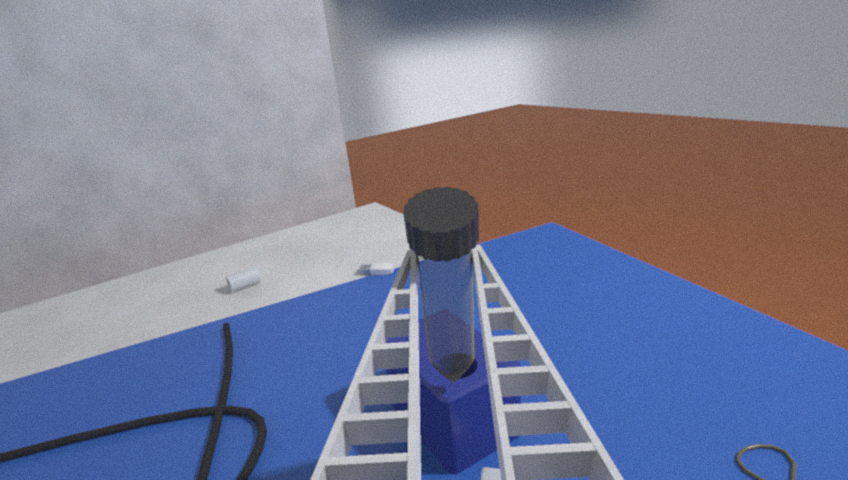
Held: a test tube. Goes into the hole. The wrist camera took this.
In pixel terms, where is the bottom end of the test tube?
(453, 377)
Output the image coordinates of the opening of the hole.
(457, 365)
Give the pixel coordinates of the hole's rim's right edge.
(477, 363)
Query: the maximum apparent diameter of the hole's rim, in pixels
41
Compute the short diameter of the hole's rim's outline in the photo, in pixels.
26
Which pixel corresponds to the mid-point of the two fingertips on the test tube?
(444, 252)
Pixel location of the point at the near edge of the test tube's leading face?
(453, 382)
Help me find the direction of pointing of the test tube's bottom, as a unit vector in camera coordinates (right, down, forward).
[0.08, 0.75, 0.65]
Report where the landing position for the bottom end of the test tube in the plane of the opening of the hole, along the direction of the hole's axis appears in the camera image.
(454, 389)
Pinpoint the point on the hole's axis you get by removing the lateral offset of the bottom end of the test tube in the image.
(456, 354)
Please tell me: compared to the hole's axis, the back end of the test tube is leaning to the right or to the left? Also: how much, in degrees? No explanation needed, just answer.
1 degree right
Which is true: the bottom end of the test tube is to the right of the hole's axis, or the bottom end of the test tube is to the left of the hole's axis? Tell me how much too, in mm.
2.4 mm left
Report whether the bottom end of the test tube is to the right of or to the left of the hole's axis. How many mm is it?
2.4 mm left
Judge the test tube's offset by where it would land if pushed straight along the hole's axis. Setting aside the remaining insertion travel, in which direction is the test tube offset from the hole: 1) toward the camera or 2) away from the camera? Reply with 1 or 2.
1
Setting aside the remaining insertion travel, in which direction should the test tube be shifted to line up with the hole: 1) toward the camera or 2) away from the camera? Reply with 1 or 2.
2
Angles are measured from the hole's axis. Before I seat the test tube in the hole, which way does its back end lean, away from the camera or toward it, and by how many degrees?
Toward the camera, by 18 degrees.
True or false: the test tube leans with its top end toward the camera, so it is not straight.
True
